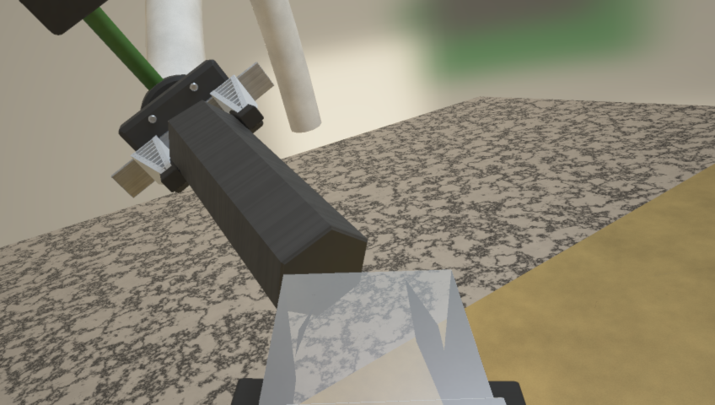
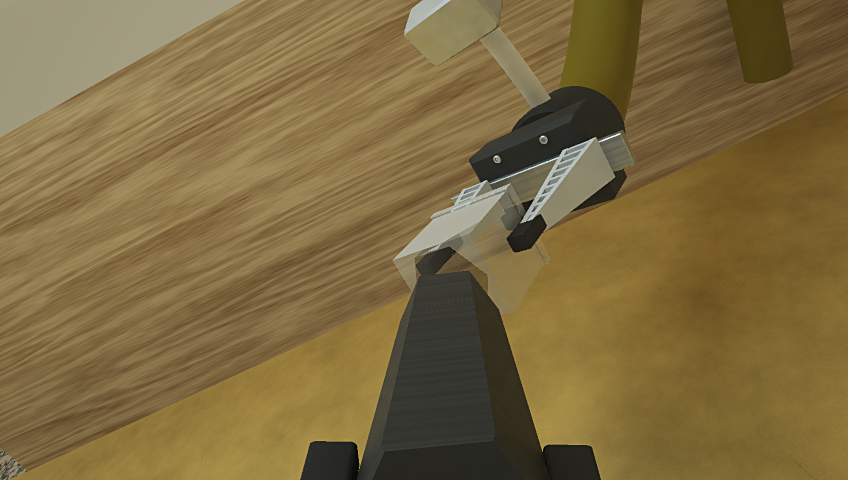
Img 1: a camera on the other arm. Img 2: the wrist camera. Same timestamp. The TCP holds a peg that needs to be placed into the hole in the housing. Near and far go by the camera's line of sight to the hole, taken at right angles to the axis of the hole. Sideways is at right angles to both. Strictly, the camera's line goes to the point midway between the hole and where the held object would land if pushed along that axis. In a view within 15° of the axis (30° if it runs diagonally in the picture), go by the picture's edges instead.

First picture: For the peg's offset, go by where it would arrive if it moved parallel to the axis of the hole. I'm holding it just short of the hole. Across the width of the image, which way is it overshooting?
To the left.
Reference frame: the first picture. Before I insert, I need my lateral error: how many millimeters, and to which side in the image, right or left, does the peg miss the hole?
14.1 mm, left
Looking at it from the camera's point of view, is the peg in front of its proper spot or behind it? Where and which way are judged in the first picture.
behind
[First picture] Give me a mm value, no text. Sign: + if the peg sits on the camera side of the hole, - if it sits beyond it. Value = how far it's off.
-0.9
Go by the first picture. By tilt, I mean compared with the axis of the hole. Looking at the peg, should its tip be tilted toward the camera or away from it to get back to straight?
toward
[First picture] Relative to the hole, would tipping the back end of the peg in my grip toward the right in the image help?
Yes
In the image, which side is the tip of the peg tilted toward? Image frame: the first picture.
Right
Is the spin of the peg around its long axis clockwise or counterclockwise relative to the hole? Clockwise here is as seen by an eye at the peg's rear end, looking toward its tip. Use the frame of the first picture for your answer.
Clockwise
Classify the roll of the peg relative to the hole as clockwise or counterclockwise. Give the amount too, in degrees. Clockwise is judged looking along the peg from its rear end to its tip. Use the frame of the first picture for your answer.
20° clockwise
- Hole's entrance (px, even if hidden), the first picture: (368, 327)
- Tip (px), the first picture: (325, 274)
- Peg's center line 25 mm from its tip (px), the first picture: (292, 237)
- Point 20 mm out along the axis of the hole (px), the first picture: (365, 285)
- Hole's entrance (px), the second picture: (450, 285)
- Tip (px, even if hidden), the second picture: (449, 314)
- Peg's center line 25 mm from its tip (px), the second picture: (449, 334)
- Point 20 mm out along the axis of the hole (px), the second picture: (431, 310)
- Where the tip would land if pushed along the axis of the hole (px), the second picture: (475, 279)
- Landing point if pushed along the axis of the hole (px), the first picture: (321, 330)
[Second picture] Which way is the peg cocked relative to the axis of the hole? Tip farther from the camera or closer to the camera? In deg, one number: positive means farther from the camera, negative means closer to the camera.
32
